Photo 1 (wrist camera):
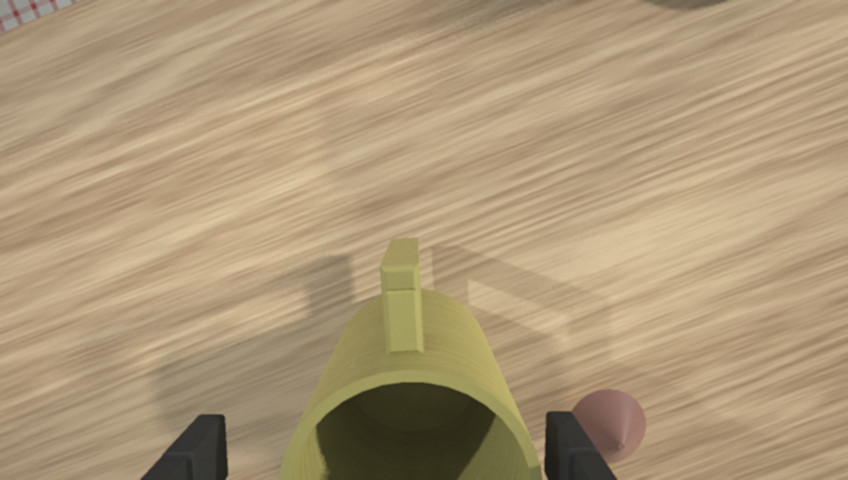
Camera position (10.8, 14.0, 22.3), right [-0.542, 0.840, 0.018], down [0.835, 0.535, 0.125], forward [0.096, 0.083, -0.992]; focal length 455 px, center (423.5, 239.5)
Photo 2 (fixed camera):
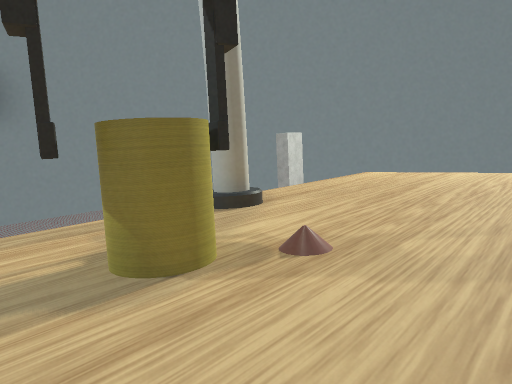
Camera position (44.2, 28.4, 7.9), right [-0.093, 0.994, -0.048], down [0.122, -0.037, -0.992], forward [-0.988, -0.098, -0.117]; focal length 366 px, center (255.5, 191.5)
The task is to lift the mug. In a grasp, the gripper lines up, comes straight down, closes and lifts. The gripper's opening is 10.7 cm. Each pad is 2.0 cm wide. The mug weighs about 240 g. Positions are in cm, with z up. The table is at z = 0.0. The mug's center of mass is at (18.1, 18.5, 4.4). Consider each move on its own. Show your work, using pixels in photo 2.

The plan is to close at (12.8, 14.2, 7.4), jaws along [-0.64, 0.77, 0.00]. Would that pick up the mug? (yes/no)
Open fingertips: (61, 164) and (185, 157)
Their height above the table: 7.4 cm
Way in: clear.
The fingers overlap it by 1.5 cm from their tips.
Width at the pads: 1.1 cm
Once gripped, the pads press on it head-on.
Weight: about 240 g
Center of mass: (157, 200), 6.0 cm horizontally from the middle of where it's gripped
The pads can hold that.
Answer: yes

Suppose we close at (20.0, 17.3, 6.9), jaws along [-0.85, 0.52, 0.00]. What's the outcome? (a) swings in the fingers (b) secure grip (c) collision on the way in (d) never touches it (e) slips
Open fingertips: (46, 175) and (186, 163)
Their height above the table: 6.9 cm
Way in: a finger hits the mug at (194, 124).
Answer: c

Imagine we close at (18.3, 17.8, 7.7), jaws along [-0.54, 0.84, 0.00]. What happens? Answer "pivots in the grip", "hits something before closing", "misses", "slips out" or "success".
Open fingertips: (61, 160) and (212, 153)
Their height above the table: 7.7 cm
Way in: clear.
The fingers overlap it by 2.4 cm from their tips.
Width at the pads: 7.6 cm
Once gripped, the pads press on it head-on.
Weight: about 240 g
Center of mass: (157, 200), 0.4 cm horizontally from the middle of where it's gripped
The pads can hold that.
Answer: success

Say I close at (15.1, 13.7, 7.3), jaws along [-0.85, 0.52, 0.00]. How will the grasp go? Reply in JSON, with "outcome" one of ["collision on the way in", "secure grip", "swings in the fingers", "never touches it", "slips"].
Open fingertips: (43, 167) and (163, 159)
Their height above the table: 7.3 cm
Way in: clear.
The fingers overlap it by 1.5 cm from their tips.
Width at the pads: 1.3 cm
Once gripped, the pads press on it head-on.
Weight: about 240 g
Center of mass: (157, 200), 5.5 cm horizontally from the middle of where it's gripped
The pads can hold that.
Answer: {"outcome": "secure grip"}
